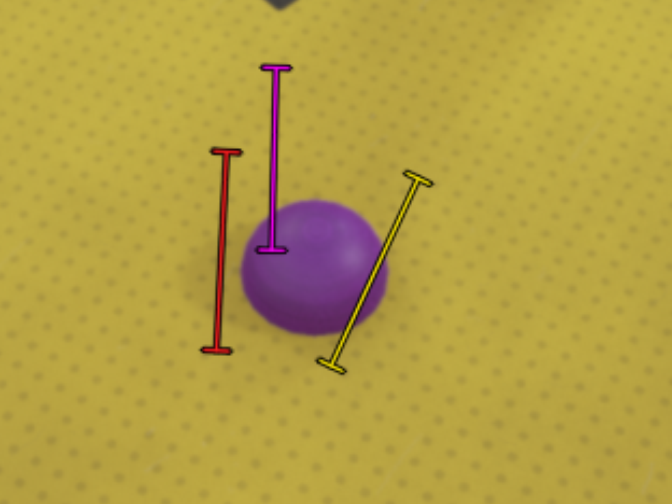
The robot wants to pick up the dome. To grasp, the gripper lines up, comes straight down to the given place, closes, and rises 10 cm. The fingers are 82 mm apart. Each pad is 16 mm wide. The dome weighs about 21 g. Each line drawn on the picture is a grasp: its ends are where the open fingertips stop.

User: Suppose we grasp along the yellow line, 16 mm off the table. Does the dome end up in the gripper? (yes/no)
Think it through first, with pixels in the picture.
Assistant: Open fingertips: (331, 365) and (418, 178)
Way in: clear.
The fingers overlap it by 5 mm from their tips.
They meet a corner or a slope.
That's too steep for friction to hold.
Answer: no
